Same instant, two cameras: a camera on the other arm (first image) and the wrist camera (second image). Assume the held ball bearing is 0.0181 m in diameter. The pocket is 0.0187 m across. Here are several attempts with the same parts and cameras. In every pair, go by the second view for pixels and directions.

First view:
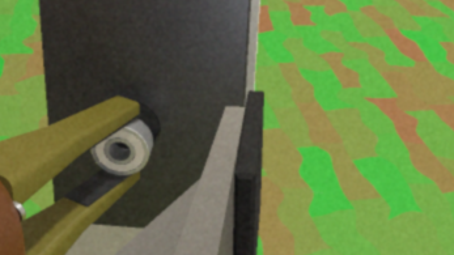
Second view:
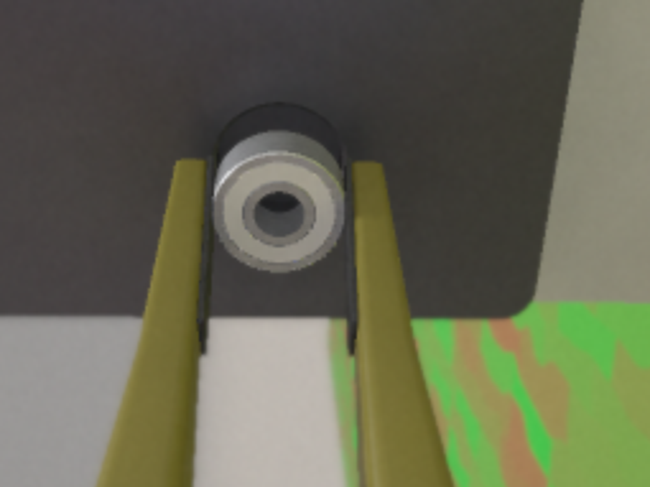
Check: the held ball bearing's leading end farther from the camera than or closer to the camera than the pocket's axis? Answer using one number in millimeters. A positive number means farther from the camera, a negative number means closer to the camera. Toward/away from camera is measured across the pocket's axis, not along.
0
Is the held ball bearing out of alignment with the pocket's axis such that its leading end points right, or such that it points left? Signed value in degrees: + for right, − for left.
0.0
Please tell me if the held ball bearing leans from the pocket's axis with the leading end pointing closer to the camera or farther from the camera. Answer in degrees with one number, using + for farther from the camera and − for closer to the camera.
0.0
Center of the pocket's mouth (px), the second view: (279, 166)
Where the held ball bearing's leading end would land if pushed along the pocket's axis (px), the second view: (279, 166)
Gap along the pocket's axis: 8 mm

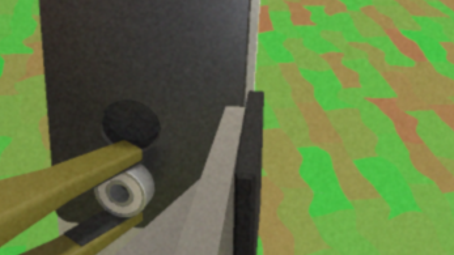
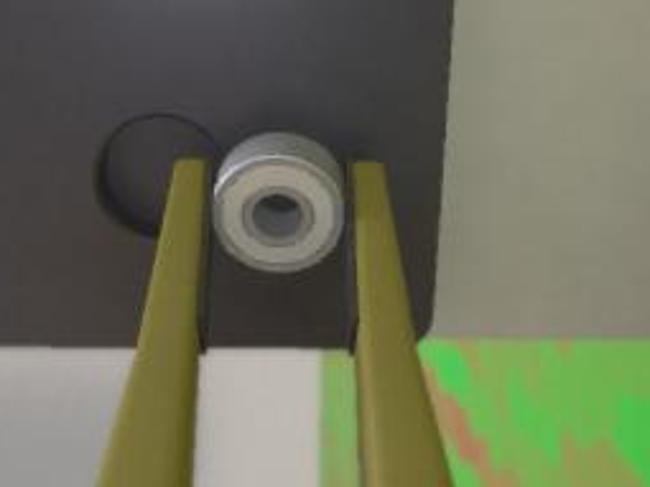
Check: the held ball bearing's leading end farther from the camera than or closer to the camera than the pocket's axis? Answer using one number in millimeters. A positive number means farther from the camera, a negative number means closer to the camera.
-4
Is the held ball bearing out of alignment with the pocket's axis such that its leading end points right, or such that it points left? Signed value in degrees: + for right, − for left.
0.6
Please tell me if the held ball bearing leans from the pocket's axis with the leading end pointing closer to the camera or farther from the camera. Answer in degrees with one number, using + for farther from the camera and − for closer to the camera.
-12.6
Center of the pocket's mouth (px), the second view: (162, 181)
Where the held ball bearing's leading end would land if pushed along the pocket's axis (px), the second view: (281, 178)
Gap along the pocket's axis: 7 mm

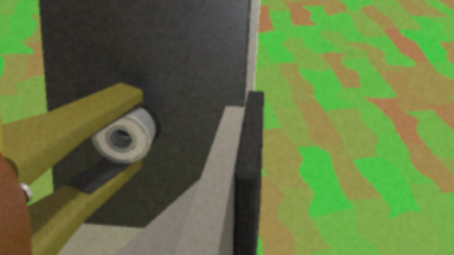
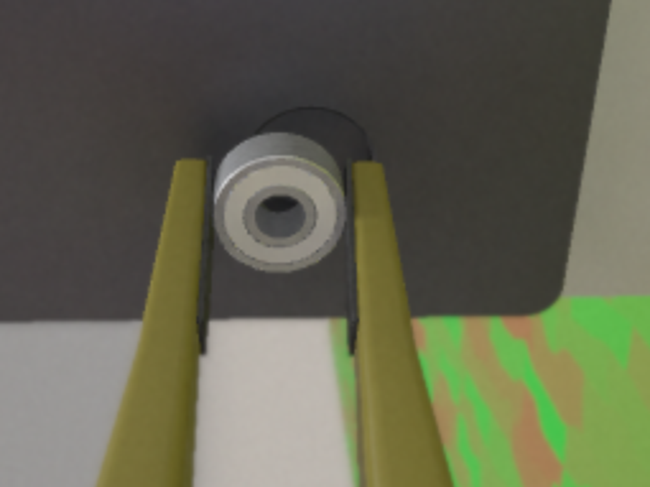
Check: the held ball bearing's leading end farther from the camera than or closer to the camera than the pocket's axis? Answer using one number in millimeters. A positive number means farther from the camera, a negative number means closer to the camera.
-1
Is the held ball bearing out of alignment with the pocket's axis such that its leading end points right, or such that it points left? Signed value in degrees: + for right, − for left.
-1.3
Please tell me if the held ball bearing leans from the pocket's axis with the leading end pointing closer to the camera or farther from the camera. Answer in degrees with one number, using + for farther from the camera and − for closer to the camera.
-1.7
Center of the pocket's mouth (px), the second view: (310, 170)
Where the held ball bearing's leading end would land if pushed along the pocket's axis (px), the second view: (278, 165)
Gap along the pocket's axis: 8 mm

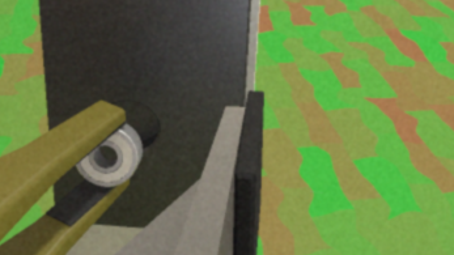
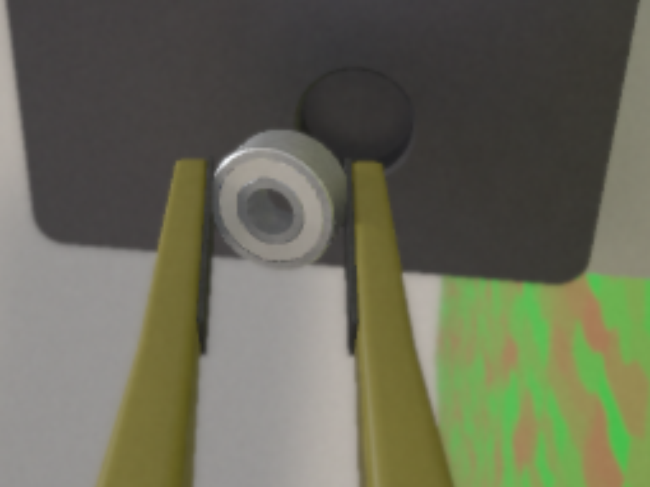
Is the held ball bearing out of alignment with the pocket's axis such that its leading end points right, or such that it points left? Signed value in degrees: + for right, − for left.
13.1
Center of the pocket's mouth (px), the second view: (355, 126)
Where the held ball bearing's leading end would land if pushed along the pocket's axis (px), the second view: (310, 122)
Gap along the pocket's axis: 26 mm

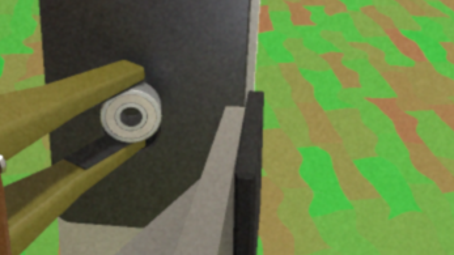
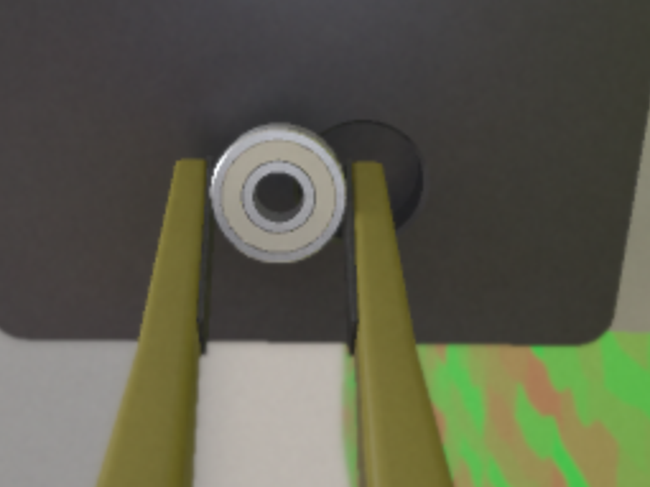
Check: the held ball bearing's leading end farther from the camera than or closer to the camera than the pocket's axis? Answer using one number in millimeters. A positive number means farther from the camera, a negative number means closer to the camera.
-3
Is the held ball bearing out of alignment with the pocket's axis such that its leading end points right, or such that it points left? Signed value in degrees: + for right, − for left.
0.0
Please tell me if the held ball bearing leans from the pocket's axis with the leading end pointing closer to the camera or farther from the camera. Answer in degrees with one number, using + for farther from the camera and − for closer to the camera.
11.4
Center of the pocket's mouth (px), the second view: (361, 185)
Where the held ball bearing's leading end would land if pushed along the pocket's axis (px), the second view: (280, 170)
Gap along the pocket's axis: 7 mm
